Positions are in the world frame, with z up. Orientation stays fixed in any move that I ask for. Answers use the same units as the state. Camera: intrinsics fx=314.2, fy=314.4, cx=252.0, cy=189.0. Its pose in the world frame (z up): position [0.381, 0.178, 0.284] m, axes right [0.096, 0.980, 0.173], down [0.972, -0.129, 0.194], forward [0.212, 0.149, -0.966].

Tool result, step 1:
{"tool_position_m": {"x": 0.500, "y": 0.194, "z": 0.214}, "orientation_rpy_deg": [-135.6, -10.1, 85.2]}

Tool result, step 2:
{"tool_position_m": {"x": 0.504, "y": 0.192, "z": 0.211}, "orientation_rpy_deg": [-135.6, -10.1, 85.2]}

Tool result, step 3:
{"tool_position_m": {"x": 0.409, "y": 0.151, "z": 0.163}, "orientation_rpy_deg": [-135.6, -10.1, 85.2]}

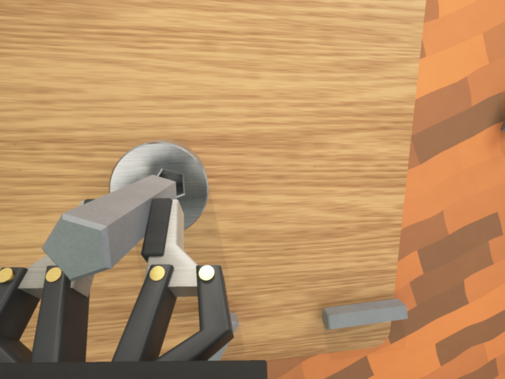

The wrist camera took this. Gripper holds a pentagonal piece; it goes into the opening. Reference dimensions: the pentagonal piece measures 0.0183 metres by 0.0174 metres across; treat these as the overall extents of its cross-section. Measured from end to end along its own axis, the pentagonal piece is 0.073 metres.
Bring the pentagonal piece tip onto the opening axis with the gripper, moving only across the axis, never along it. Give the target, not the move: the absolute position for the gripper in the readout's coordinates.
{"x": 0.414, "y": 0.151, "z": 0.163}
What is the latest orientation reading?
[-135.6, -10.1, 85.2]
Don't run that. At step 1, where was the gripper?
{"x": 0.500, "y": 0.194, "z": 0.214}
